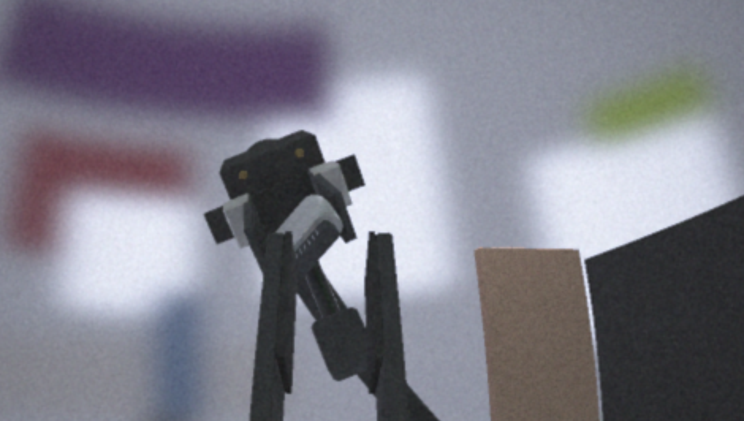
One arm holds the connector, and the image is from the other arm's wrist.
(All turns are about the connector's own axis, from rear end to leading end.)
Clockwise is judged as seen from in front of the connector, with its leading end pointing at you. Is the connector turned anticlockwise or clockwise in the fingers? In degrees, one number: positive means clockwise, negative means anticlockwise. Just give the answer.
-30
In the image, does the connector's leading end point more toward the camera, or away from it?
Toward
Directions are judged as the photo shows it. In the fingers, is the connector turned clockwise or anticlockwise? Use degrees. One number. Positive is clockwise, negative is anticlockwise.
-30
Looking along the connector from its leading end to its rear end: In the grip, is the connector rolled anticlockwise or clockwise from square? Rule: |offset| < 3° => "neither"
Anticlockwise
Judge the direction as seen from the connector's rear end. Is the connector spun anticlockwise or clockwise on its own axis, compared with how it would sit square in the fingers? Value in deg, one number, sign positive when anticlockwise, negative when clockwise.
-30
